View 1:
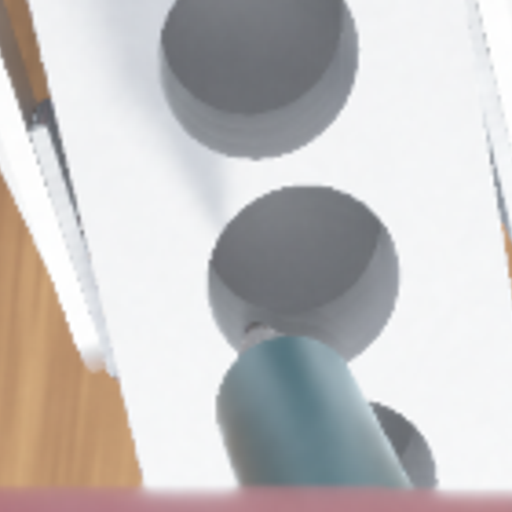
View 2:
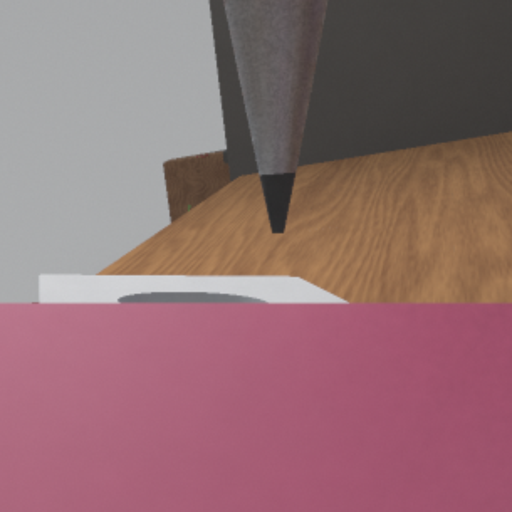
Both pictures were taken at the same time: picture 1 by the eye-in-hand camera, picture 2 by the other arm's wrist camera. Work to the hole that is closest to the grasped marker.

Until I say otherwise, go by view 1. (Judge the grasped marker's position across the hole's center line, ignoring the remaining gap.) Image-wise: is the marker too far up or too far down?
Too far down

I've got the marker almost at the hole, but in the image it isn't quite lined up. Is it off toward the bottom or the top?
bottom

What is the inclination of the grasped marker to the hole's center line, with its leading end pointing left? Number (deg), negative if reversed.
5.0

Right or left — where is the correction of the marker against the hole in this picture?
Right

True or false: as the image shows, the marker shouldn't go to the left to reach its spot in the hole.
True
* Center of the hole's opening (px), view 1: [302, 281]
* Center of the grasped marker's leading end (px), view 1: [253, 327]
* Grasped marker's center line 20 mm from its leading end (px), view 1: [280, 391]
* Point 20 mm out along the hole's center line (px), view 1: [313, 336]
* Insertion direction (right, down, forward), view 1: [0.08, -0.44, 0.89]
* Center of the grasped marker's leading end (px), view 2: [278, 233]
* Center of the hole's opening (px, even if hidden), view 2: [220, 330]
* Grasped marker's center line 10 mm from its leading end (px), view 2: [277, 134]
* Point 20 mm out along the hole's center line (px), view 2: [234, 136]
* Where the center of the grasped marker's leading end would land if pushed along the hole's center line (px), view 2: [270, 329]
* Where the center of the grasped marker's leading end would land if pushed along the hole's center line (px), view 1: [250, 300]

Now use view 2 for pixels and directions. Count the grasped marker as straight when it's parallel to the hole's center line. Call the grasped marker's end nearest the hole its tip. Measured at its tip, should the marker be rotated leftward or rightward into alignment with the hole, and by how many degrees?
Leftward, 5.0°

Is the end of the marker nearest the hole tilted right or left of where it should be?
right
